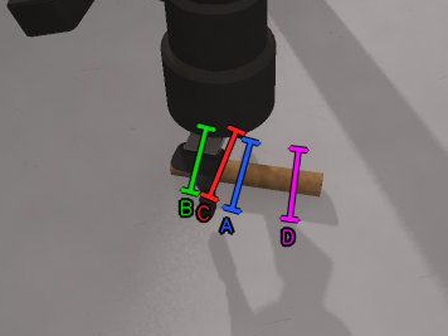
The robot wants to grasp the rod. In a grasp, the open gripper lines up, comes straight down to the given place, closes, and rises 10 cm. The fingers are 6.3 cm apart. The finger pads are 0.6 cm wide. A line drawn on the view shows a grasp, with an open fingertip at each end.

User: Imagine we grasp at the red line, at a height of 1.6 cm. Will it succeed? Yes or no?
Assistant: No
